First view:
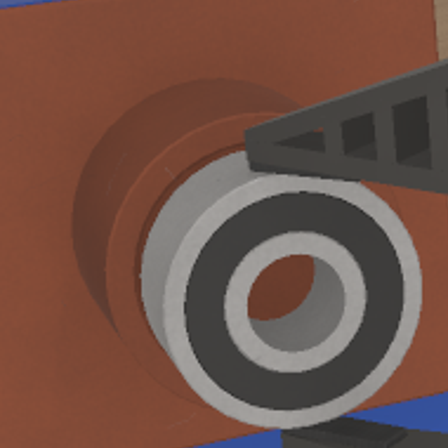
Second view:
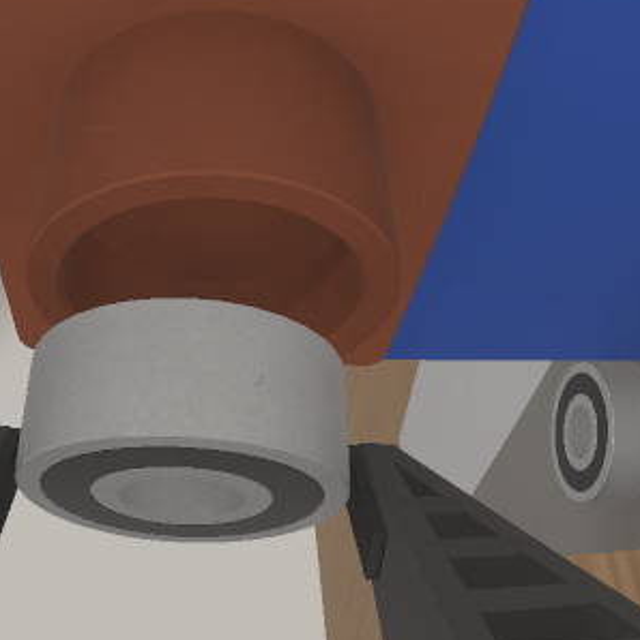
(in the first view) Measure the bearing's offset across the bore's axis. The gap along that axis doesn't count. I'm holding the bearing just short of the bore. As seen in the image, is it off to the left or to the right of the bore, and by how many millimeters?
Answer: To the left, 2.1 mm
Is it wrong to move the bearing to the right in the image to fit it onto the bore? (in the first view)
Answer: No
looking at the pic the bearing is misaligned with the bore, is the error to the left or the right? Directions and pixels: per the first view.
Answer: to the left
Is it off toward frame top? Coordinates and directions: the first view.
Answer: Yes
